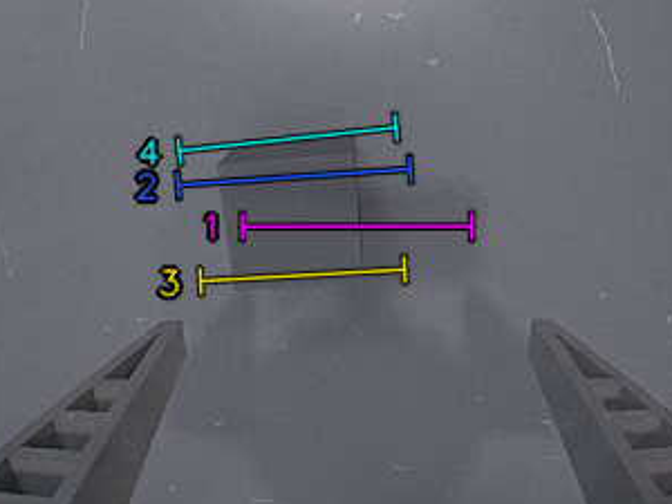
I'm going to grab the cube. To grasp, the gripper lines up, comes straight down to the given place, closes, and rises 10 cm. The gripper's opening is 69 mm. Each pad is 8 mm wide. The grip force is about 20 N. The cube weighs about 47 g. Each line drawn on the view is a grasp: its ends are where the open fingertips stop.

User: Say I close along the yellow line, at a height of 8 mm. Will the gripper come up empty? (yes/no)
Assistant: yes
